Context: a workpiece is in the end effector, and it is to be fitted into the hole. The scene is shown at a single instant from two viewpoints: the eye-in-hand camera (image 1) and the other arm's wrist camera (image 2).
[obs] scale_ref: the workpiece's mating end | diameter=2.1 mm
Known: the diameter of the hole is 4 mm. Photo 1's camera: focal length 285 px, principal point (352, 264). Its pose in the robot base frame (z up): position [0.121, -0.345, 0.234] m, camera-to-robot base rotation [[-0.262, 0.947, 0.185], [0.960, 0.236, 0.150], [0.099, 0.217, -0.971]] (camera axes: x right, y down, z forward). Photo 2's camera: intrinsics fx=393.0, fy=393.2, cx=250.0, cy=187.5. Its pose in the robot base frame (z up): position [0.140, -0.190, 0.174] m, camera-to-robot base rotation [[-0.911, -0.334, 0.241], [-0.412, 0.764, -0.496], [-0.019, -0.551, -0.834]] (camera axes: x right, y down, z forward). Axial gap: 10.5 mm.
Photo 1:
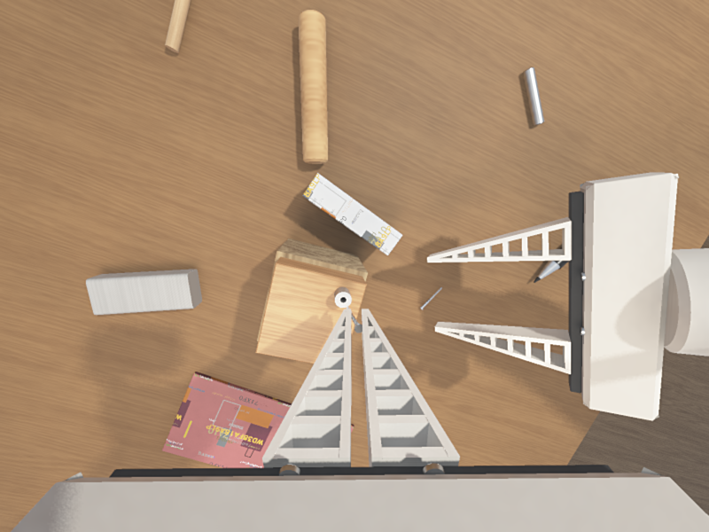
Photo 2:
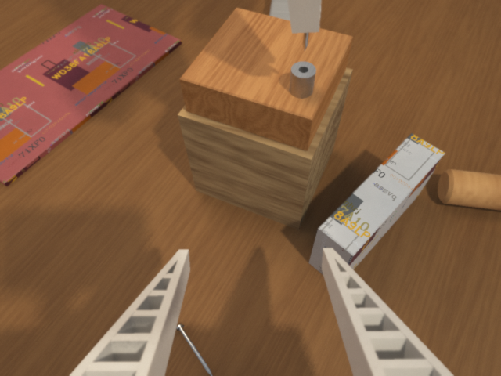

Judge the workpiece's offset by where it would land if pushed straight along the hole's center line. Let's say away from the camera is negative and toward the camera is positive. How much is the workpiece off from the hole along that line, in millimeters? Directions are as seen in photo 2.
+1.6 mm

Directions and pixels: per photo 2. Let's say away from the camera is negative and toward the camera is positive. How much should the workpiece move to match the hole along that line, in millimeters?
-1.6 mm

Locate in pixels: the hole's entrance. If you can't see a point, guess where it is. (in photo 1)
(343, 300)

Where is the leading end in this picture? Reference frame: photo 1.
(347, 306)

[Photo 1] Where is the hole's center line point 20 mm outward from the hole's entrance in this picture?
(345, 312)

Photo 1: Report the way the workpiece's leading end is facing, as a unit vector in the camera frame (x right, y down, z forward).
[-0.21, -0.22, 0.95]

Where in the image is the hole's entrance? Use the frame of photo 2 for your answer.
(303, 69)

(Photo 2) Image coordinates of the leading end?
(304, 50)

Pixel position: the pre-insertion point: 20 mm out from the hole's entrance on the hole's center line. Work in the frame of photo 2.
(308, 27)

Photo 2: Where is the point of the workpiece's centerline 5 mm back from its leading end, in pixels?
(305, 40)

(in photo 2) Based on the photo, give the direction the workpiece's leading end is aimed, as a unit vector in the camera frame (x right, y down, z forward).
[0.04, 0.45, 0.89]

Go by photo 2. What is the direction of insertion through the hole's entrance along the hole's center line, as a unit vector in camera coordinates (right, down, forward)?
[0.02, 0.55, 0.83]

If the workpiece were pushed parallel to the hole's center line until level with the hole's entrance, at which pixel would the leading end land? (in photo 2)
(302, 71)

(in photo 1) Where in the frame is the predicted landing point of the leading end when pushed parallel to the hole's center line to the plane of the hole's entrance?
(345, 300)

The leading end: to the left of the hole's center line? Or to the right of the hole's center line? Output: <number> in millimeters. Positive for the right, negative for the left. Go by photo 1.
1.4

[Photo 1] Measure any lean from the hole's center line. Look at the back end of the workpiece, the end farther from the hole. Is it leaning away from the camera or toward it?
Away
